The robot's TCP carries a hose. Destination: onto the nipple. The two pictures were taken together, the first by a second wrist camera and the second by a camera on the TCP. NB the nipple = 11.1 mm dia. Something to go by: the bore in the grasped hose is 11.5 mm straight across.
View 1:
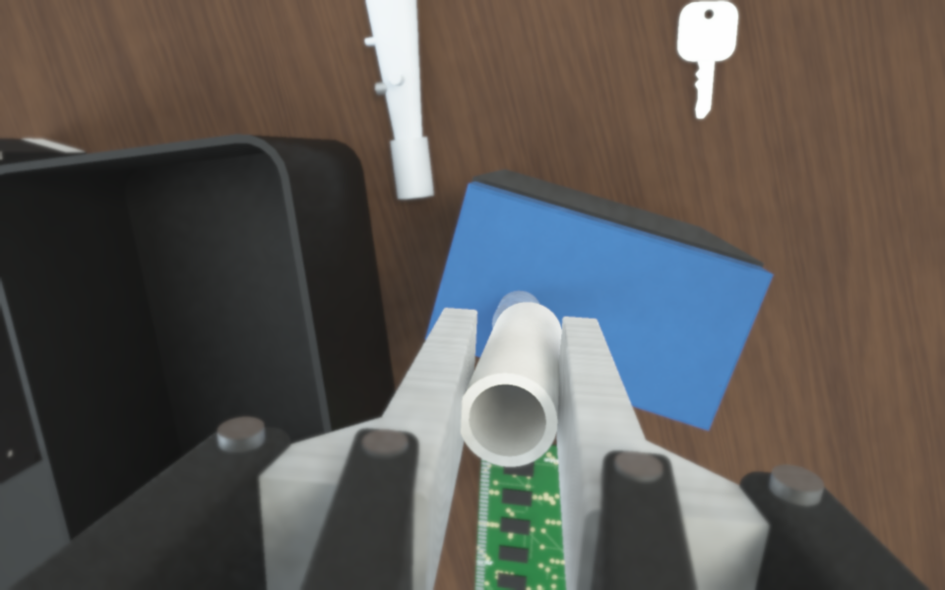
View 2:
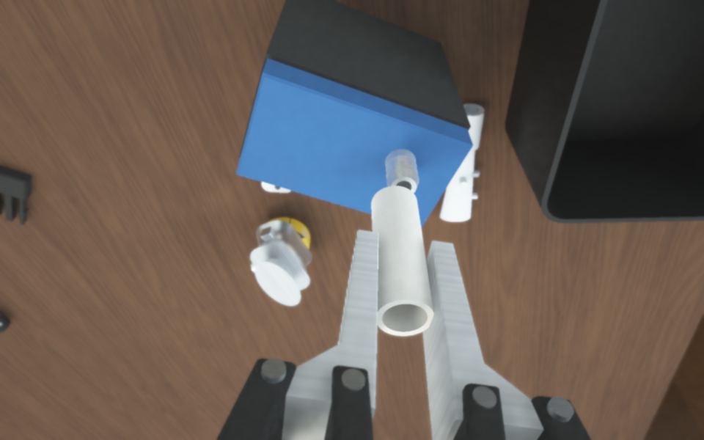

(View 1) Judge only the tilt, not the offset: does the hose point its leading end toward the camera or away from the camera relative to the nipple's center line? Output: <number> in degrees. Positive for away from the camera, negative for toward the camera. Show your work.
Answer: If it were straight, the hose would be seen about 16° from end-on
It's seen about 16° from end-on
Its tail end leans 16 - 16 = 0°
So: 0

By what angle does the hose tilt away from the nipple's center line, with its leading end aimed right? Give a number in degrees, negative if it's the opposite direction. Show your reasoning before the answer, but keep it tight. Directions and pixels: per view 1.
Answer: Leading end at (527, 334)
30 mm back along its center line: (516, 382)
If it were straight, that would be at (516, 382)
The difference has a component of 0.0 px left
At about 5.82 px/mm, that's 0.0 / 5.82 = 0.0 mm
Its tail end leans asin(0.0 / 30) = 0° that way
So: 0

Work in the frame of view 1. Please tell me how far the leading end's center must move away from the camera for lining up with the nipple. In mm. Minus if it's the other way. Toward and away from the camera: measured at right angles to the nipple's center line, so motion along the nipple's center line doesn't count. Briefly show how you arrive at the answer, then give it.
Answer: View 1: leading end at (527, 334), nipple at (514, 327)
View 2: leading end at (394, 203), nipple at (403, 187)
Let g be the gap along the axis, d the offset away from view 1's camera, and s the offset to the right in view 1
s ≈ 3.3 mm
In view 1 it looks 0.5 mm out along the axis: 0.28 g + 0.96 d - 0.04 s = 0.5
In view 2 it looks 4.8 mm out along the axis: 0.61 g - 0.7 d - 0.38 s = 4.8
Solving: g = 8.0 mm, d = -1.7 mm
So: 1.7
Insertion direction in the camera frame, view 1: [0.15, -0.21, 0.97]
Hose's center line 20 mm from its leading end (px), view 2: (398, 246)
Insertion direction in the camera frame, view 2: [0.01, -0.66, 0.75]
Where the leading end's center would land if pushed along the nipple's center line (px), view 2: (392, 188)
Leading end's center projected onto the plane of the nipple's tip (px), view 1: (530, 325)

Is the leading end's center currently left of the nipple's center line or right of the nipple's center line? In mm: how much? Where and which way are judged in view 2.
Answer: 3.7 mm left
